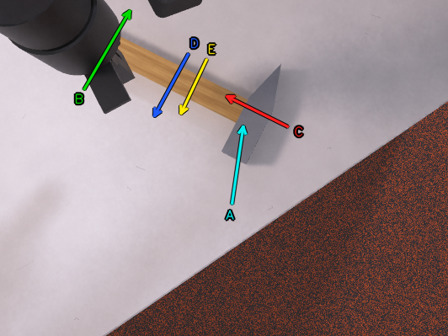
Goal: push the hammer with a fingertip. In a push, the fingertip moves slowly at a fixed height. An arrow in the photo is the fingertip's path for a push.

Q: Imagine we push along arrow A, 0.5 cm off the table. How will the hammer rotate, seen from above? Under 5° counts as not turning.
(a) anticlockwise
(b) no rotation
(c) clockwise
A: b
